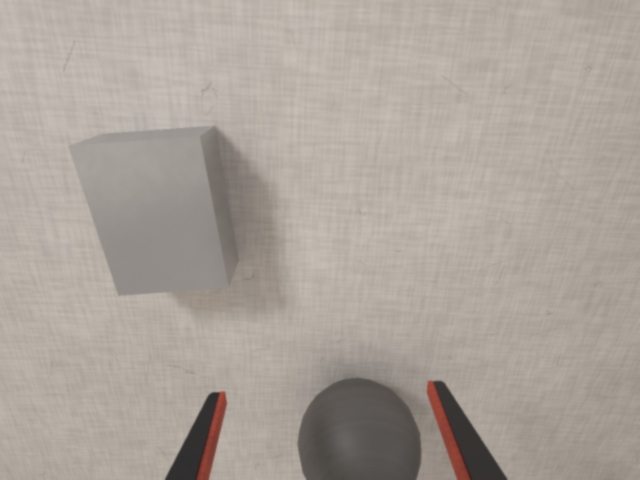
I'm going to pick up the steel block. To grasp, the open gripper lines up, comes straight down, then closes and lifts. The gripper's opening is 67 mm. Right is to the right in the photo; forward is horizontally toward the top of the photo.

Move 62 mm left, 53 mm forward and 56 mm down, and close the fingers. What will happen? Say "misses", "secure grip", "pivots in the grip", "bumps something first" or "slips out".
secure grip

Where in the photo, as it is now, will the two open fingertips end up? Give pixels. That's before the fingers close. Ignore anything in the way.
[85, 193] and [251, 185]

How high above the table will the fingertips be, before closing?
5 mm

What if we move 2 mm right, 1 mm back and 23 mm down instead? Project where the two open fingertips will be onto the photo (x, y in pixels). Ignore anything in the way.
[243, 352] and [416, 343]

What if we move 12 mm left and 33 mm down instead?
[212, 333] and [375, 325]

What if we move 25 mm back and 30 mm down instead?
[246, 384] and [400, 376]

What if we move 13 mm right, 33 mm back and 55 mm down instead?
[280, 358] and [415, 351]

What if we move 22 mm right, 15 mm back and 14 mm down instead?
[294, 395] and [468, 386]

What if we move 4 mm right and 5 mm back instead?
[239, 408] and [436, 397]

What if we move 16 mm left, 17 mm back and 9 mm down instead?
[193, 412] and [373, 402]
